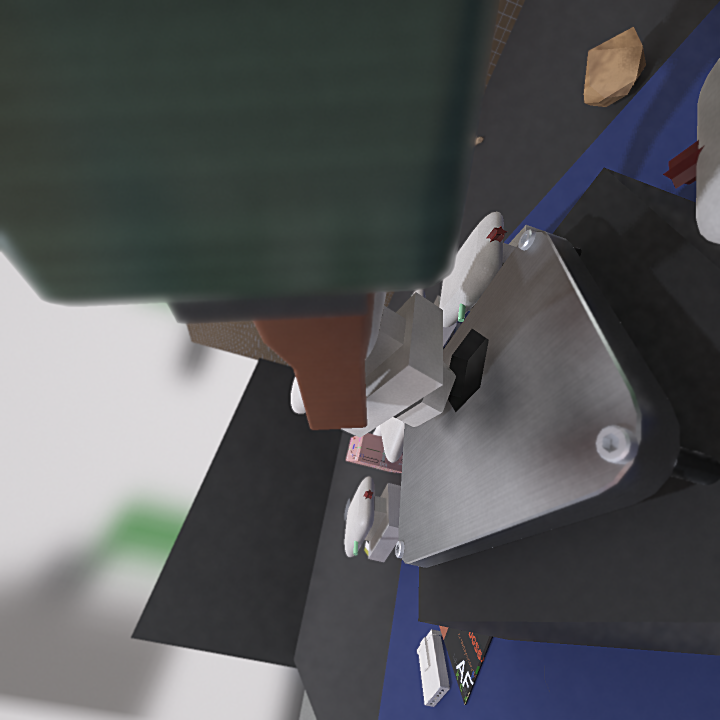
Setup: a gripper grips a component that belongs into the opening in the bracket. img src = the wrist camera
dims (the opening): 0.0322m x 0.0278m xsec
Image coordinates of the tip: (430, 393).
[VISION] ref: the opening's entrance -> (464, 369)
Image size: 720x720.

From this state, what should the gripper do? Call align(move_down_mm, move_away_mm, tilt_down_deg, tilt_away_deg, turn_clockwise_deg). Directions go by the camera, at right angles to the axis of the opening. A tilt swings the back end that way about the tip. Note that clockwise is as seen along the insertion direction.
align(-12.5, -15.4, 12, 11, -1)
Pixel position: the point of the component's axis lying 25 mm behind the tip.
(380, 365)
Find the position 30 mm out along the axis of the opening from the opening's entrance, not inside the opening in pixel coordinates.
(385, 346)
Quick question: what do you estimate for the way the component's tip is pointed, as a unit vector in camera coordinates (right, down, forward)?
[0.84, 0.46, 0.29]
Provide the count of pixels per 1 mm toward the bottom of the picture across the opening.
2.7
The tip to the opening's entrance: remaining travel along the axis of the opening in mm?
4.3 mm
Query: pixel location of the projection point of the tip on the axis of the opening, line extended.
(453, 366)
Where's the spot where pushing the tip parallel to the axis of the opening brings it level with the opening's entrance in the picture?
(439, 395)
